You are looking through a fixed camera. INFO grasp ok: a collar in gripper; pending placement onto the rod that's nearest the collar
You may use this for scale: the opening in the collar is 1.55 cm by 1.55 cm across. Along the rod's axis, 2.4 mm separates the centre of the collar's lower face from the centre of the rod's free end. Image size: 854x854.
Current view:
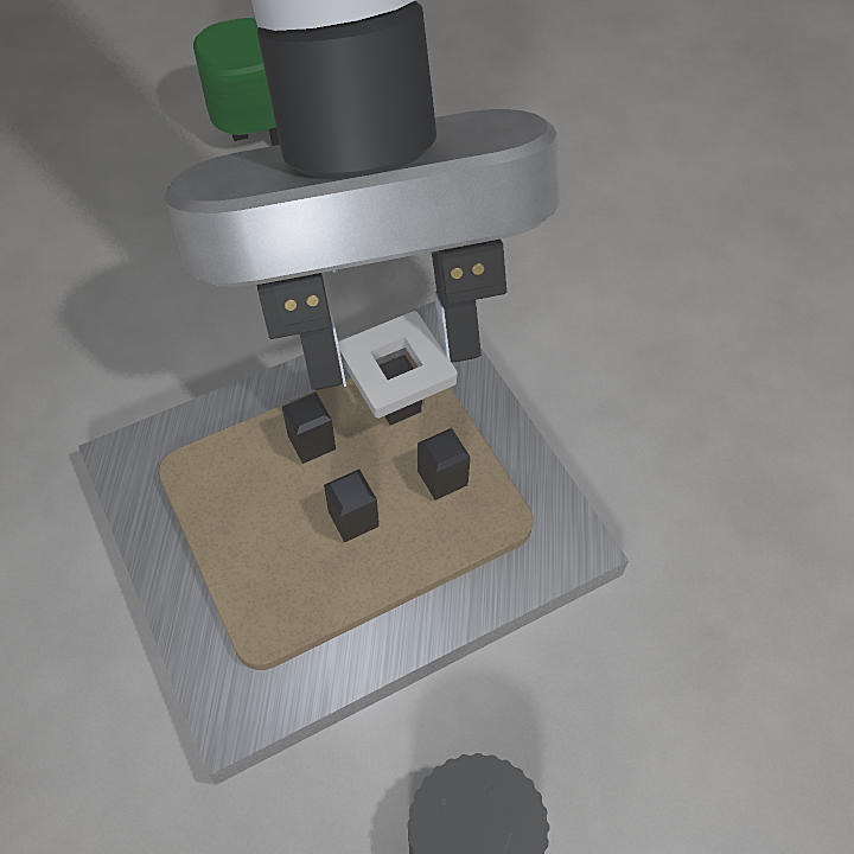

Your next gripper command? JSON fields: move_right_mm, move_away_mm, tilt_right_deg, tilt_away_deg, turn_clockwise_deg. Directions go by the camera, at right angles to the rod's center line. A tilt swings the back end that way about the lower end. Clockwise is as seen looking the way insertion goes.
{"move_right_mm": 0.0, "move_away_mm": 0.0, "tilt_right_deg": 0, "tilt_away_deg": 0, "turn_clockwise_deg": 0}
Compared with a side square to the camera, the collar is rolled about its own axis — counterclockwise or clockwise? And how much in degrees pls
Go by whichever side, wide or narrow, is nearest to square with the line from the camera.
25.2 degrees counterclockwise
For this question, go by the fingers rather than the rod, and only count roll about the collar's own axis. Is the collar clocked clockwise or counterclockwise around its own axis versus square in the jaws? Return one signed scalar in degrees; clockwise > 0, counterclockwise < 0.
-15.4
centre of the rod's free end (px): (396,371)
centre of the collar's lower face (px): (396,368)
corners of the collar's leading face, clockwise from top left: (336,353), (416,320), (458,384), (376,419)
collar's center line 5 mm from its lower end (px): (396,360)
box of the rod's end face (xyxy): [378, 357, 415, 387]
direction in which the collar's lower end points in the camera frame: [0.00, 0.54, 0.84]
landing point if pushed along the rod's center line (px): (396,371)
